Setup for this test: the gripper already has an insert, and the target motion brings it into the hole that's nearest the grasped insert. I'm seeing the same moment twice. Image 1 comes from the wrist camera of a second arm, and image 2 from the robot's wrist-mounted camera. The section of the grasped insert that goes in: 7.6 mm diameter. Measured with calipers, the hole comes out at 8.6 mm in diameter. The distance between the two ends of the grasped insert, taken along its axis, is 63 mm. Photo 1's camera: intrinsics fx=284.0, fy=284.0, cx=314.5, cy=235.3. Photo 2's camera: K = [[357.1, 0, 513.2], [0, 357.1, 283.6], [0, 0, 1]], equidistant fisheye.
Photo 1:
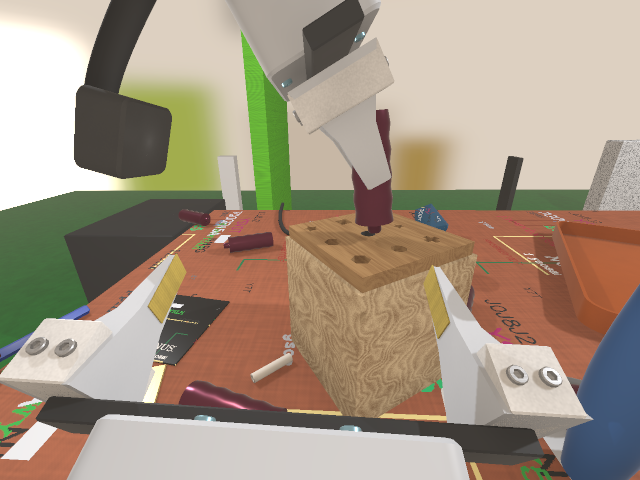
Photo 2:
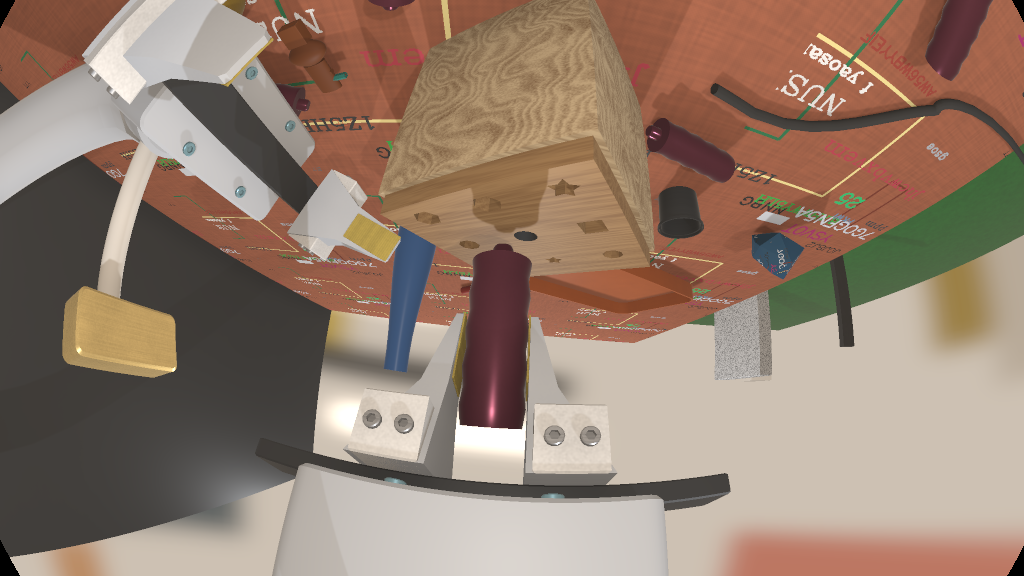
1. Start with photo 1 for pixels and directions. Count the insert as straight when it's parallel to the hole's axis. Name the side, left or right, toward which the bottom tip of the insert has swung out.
right
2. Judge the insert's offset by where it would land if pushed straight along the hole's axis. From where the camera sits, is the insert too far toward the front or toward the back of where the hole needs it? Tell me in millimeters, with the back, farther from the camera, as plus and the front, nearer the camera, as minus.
-7.1 mm
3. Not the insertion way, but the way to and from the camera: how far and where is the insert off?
7.1 mm too close to the camera
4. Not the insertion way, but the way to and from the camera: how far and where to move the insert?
7.1 mm farther from the camera
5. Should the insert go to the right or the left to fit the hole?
It should go to the left.
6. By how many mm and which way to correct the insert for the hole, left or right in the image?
3.8 mm left
